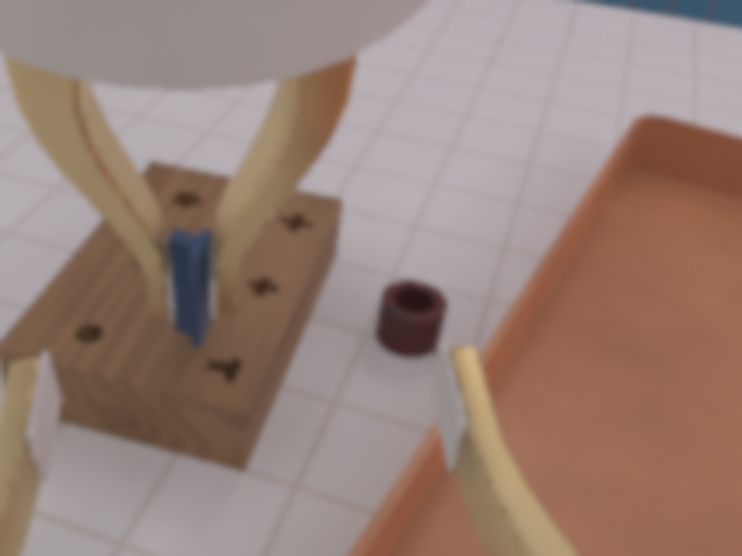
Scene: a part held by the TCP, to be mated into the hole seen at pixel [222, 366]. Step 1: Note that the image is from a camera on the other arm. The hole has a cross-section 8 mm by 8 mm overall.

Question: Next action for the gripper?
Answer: Tilt the part's rear end 19.9° away from the camera, pivoting on its tip. Move the part 0.73 cm right and 1.07 cm towards the camera. Then push it straight in.
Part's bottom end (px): (191, 330)
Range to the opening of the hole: 19.5 cm
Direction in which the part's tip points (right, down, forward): [-0.06, 0.48, 0.88]
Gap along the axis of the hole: 0.18 cm
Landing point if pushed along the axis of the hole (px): (191, 336)
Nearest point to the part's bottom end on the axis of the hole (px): (222, 360)
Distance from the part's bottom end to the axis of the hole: 1.29 cm
